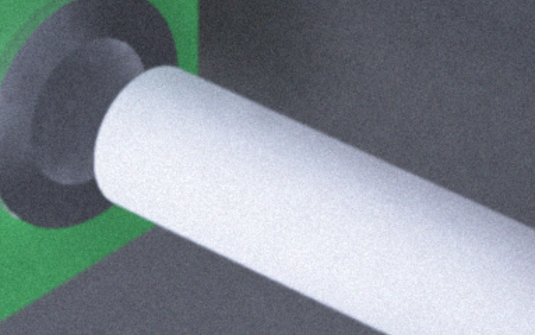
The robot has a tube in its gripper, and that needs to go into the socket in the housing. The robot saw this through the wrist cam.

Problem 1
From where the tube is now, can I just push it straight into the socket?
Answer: Yes. It's lined up and straight, so push it straight in.
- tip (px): x=150, y=136
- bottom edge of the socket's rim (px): x=57, y=182
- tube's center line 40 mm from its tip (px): x=466, y=284
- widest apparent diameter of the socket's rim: 154 px
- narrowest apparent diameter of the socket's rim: 103 px
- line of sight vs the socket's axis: 53°
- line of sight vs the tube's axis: 56°
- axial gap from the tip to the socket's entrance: 7.8 mm
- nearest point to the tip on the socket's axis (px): x=149, y=139
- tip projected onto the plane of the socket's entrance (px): x=91, y=109
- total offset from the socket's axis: 0.3 mm
